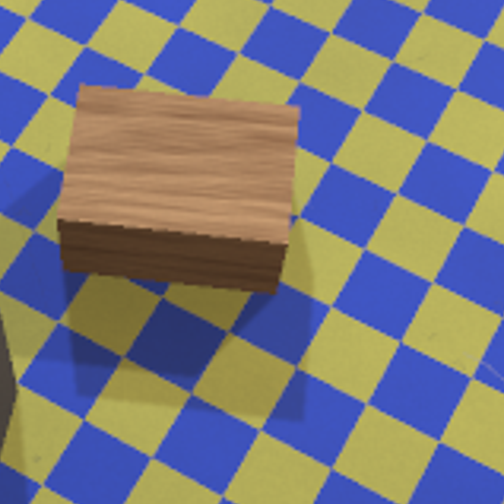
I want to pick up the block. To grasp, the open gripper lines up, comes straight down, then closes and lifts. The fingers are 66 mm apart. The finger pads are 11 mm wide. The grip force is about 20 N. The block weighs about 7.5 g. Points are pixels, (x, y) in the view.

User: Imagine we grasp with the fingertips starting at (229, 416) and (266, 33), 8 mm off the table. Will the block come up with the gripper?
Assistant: Yes
